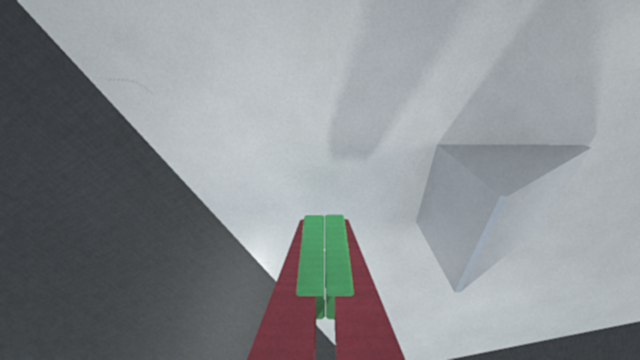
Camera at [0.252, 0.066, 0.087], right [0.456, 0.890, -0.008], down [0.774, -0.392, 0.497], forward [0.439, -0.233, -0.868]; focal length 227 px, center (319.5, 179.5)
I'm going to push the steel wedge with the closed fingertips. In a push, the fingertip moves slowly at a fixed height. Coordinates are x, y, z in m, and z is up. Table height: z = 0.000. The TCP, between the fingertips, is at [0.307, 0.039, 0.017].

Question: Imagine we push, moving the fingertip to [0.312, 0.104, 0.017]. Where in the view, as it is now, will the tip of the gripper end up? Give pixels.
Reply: [498, 171]

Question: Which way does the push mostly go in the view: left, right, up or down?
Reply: right

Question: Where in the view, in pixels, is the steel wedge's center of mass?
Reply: [491, 204]

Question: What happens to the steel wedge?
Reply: It slides, and turns clockwise by about 30° (seen from above).
